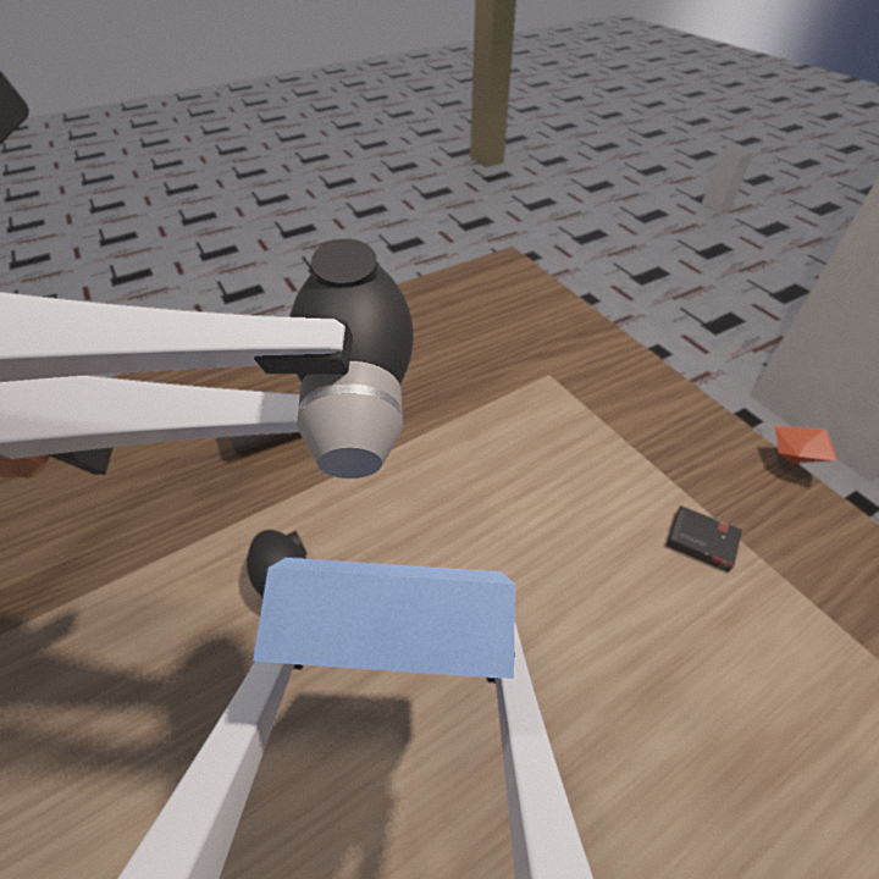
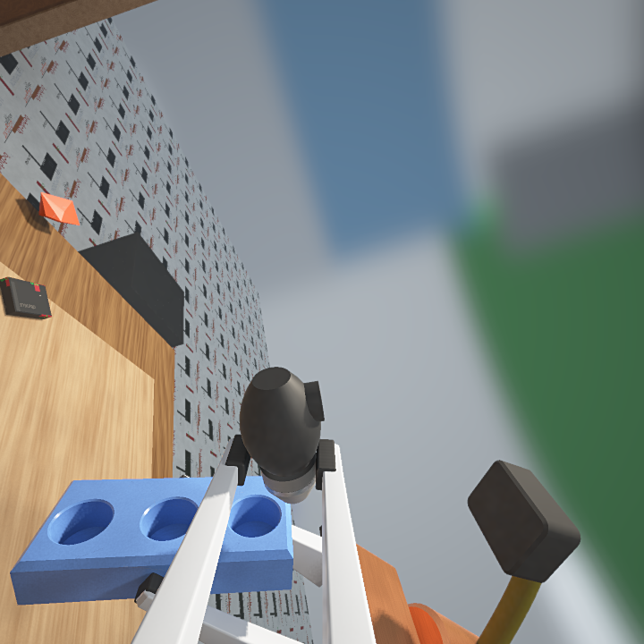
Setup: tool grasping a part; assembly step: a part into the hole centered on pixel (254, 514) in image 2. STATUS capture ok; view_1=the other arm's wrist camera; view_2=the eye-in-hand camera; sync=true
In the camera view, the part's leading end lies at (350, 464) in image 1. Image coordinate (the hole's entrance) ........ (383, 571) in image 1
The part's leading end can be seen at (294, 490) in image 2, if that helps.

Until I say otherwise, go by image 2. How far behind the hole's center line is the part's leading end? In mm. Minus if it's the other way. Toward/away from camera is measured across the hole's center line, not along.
-7
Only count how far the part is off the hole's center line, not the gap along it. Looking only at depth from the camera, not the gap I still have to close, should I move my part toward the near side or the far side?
Toward the far side.
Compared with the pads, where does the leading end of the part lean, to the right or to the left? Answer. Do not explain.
right
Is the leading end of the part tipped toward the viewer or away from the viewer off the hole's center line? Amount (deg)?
8° away
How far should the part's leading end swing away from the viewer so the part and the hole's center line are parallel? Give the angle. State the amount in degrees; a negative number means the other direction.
-8
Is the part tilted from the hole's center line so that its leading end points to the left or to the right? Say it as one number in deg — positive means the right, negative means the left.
11
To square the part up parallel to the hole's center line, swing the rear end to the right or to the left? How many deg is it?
11° right
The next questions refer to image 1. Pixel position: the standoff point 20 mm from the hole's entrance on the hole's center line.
(390, 487)
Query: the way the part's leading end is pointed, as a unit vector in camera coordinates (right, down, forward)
[0.07, 0.85, -0.52]
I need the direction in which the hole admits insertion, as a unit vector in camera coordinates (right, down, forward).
[-0.06, 0.94, -0.35]
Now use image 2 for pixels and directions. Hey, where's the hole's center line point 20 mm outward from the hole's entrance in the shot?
(254, 478)
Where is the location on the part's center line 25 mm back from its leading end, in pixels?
(285, 446)
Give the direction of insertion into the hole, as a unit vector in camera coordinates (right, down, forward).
[-0.06, 0.95, 0.32]
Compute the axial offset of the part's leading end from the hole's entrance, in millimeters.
20
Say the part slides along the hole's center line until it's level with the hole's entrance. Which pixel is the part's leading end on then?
(292, 527)
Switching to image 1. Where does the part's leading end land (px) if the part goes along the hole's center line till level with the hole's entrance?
(338, 559)
